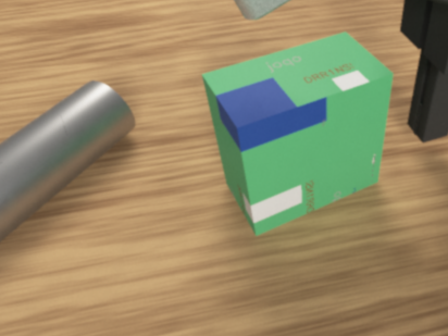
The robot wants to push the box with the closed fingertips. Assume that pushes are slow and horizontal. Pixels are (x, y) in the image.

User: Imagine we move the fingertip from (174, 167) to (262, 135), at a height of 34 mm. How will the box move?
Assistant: It slides, and turns clockwise by about 5° (seen from above).
